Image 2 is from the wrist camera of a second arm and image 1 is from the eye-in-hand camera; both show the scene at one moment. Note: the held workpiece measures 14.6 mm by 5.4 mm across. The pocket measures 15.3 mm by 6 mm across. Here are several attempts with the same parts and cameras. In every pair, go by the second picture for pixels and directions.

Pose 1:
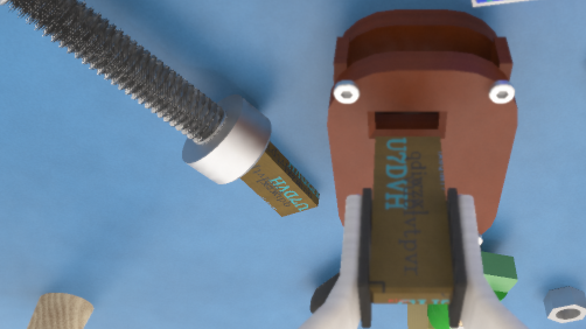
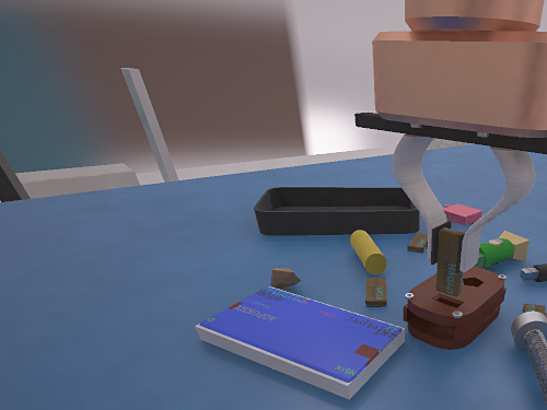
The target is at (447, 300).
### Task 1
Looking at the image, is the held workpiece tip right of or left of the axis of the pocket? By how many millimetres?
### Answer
0.0 mm
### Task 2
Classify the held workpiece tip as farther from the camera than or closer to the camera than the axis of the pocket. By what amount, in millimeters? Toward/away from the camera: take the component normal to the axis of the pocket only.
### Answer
0.0 mm
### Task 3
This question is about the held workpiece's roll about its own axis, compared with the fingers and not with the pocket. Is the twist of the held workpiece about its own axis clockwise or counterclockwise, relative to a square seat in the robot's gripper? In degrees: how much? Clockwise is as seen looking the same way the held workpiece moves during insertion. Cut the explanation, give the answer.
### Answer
0 deg
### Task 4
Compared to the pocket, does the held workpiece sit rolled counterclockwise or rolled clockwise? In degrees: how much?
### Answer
0 deg

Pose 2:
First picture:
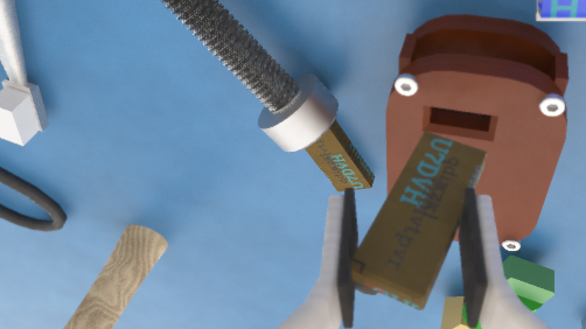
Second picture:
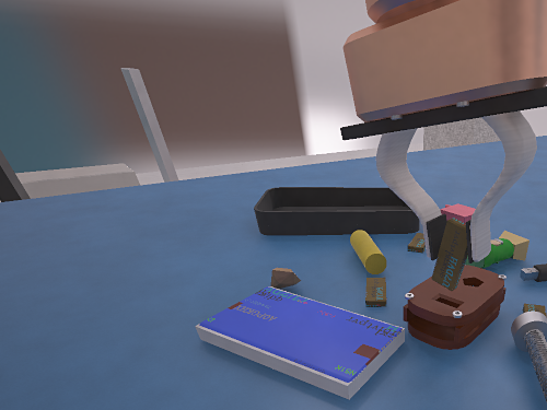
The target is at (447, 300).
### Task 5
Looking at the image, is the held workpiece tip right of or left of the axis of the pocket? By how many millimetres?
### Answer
3.1 mm left
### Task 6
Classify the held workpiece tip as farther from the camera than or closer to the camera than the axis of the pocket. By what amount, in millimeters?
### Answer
4.9 mm closer
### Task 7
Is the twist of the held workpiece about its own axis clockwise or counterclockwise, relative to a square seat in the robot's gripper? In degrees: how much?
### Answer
0 deg
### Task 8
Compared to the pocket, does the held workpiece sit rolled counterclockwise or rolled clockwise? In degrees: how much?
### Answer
0 deg

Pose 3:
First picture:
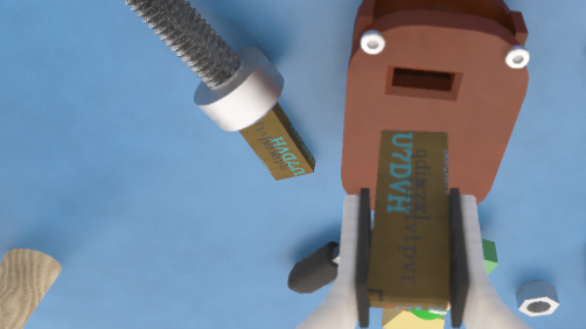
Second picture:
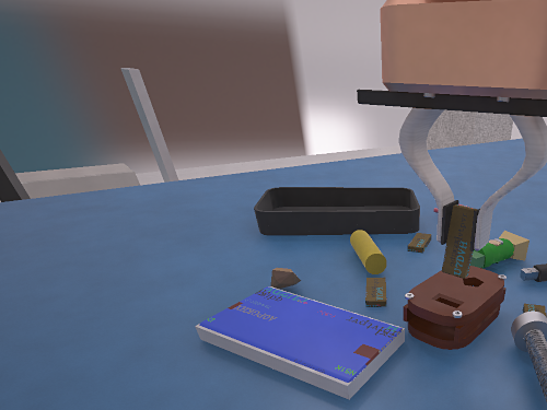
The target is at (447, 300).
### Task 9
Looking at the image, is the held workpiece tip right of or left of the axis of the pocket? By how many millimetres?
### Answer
2.7 mm right
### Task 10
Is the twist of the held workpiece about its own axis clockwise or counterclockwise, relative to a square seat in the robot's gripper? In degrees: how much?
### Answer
0 deg
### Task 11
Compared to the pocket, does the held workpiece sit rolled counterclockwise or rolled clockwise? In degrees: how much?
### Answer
6 deg counterclockwise

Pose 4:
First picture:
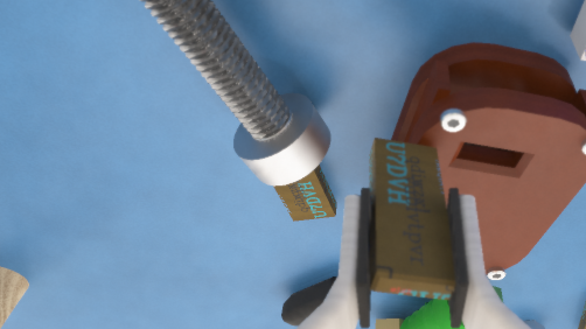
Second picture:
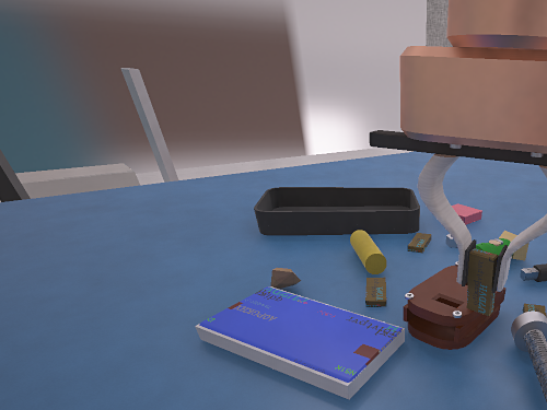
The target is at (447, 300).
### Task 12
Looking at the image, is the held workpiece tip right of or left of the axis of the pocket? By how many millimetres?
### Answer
19.7 mm right
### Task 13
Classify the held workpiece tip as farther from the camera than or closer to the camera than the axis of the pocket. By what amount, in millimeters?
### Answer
9.0 mm closer
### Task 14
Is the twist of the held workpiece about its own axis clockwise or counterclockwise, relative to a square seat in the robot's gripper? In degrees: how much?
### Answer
14 deg clockwise
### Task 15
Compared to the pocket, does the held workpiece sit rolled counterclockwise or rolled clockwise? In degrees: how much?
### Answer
0 deg

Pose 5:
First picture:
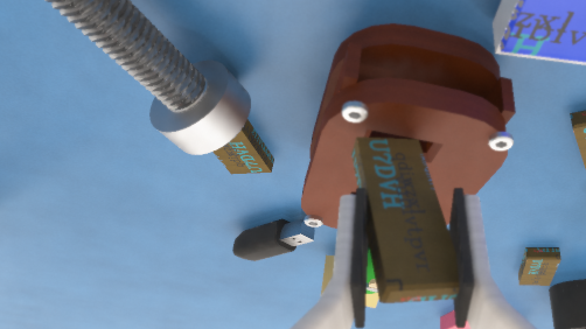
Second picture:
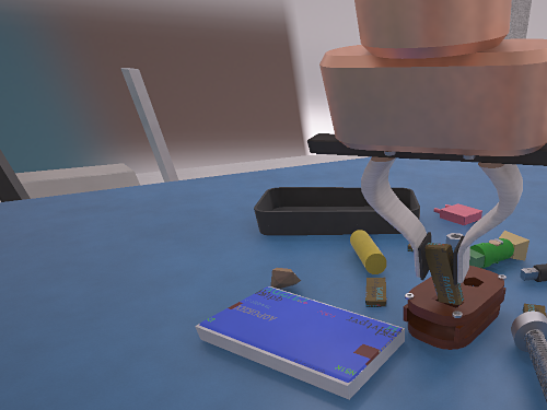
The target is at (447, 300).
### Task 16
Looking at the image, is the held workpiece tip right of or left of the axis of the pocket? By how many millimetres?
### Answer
2.4 mm right
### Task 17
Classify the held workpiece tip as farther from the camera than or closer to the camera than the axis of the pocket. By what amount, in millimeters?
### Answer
5.3 mm closer
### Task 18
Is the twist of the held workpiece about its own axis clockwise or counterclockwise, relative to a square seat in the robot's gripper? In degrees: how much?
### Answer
15 deg clockwise
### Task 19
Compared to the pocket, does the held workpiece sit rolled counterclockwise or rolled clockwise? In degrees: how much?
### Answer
0 deg

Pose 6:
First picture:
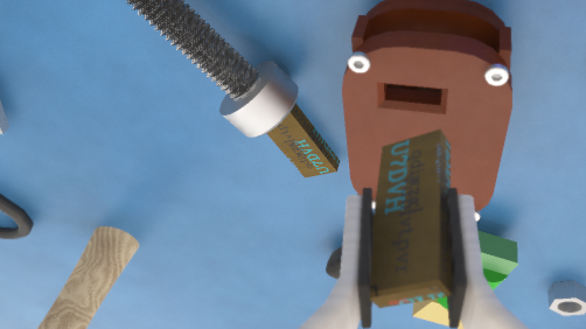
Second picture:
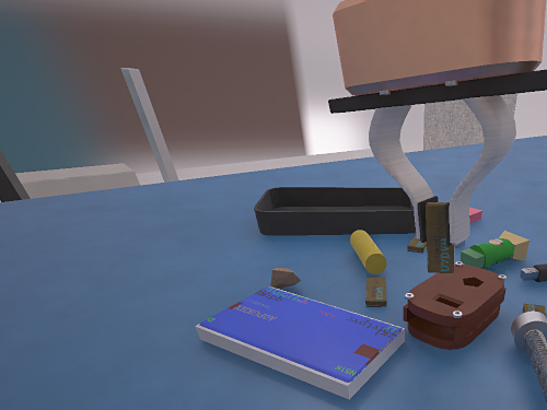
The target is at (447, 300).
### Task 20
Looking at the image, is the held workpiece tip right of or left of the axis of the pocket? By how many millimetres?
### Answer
5.2 mm left
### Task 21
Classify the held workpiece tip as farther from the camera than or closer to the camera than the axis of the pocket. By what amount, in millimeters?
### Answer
2.7 mm closer
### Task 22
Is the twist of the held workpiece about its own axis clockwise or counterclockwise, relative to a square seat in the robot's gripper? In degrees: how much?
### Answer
28 deg counterclockwise
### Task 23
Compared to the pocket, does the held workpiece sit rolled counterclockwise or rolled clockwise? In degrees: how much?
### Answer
28 deg counterclockwise
